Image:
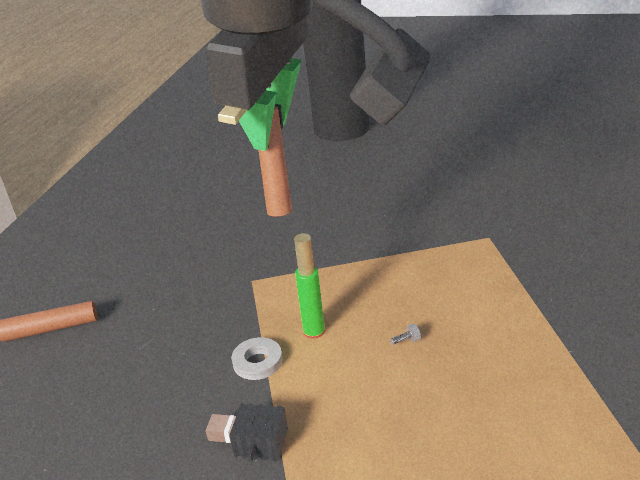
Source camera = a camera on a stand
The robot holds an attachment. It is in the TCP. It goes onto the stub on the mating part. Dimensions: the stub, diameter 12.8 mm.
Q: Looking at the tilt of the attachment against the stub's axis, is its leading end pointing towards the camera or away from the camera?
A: Towards

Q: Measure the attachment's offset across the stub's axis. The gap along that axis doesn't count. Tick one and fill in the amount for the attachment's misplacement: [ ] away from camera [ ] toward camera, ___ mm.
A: Away from camera, 21.2 mm

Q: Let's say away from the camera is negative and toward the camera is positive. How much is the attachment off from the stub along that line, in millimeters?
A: -21.2 mm

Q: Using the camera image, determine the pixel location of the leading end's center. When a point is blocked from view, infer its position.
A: [279, 212]

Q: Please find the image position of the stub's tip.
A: [302, 237]

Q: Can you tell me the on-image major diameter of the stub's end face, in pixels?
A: 17 px

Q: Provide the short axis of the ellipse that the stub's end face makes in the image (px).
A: 9 px

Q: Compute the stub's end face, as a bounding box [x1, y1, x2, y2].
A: [294, 233, 310, 242]

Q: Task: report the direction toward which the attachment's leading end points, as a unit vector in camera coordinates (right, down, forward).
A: [0.11, 0.93, 0.36]

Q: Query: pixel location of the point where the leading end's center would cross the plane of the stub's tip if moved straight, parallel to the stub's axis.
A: [281, 225]

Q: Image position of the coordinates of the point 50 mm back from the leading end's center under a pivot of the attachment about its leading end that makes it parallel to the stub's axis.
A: [271, 155]
